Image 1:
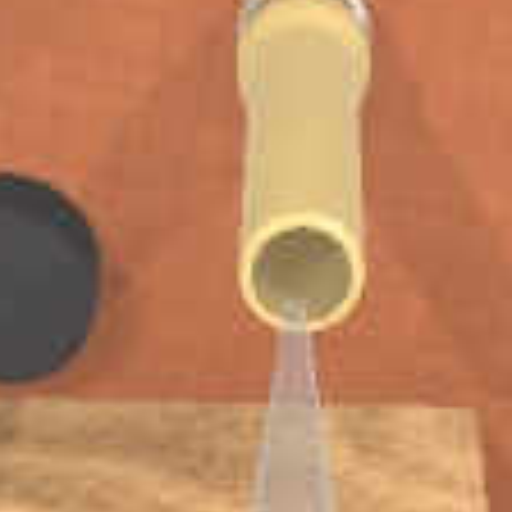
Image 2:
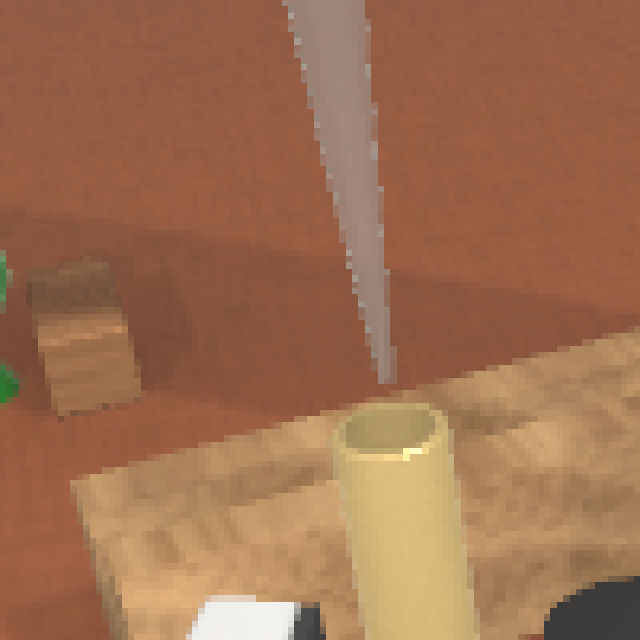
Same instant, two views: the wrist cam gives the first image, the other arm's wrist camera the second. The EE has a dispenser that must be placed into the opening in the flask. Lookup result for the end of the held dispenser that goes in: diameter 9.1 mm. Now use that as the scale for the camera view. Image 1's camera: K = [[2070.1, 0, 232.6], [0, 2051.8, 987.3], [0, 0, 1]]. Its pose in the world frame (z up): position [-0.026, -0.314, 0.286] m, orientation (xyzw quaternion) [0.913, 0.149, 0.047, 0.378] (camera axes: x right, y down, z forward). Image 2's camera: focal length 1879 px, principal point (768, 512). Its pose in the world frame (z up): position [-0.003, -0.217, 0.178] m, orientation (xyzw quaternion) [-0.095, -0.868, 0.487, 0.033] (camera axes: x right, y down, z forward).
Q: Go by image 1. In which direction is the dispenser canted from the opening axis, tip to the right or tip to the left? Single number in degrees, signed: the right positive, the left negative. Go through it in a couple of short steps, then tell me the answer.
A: Tip at (295, 305)
30 mm back along its center line: (293, 452)
If it were straight, that would be at (293, 452)
The difference has a component of 0.0 px to the right
At about 10.62 px/mm, that's 0.0 / 10.62 = 0.0 mm
Its tail end leans asin(0.0 / 30) = 0° that way
=> 0
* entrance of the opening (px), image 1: (301, 276)
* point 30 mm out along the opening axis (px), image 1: (300, 417)
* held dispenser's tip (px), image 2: (386, 379)
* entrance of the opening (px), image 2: (389, 428)
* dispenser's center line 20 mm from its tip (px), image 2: (359, 213)
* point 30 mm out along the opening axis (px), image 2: (349, 180)
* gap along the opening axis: 6.0 mm
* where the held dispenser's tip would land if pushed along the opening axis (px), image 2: (393, 425)
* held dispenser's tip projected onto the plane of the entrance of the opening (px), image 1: (295, 278)
